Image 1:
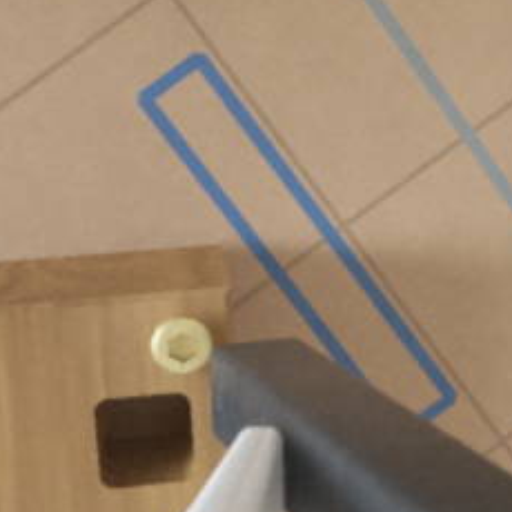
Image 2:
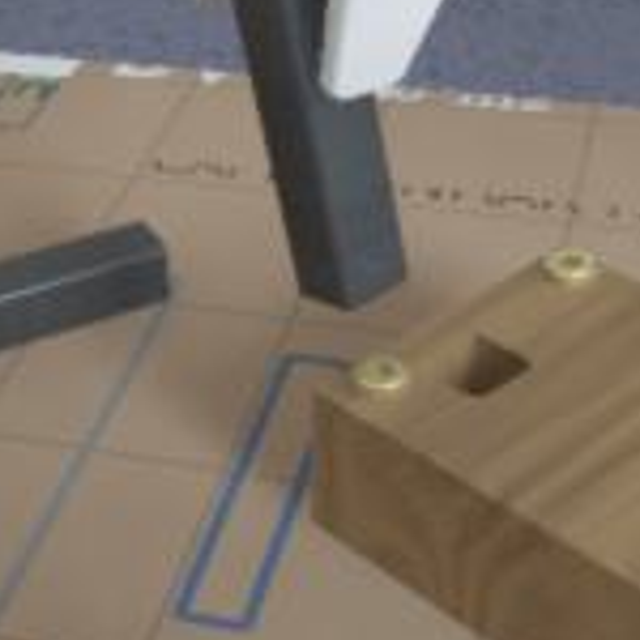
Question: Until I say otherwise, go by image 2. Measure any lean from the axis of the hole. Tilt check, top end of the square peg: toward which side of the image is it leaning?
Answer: Left
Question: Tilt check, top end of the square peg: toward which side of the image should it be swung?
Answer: Right
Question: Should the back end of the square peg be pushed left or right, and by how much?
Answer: Right, 12°
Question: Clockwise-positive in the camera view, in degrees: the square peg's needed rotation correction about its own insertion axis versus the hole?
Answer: -2°
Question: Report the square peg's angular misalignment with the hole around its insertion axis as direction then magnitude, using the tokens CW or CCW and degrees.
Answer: CW 2
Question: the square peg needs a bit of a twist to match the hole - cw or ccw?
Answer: ccw
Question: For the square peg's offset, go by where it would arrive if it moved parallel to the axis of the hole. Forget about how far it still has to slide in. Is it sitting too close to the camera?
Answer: No
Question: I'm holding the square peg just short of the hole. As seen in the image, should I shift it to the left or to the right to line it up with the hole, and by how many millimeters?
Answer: To the right, 14 mm
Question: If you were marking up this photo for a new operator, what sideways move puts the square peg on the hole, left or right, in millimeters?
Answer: Right, 14 mm
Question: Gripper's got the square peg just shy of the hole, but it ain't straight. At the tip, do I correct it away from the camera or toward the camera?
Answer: Away
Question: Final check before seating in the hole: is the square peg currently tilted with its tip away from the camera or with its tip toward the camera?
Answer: It is tilted with its tip 4° toward the camera.
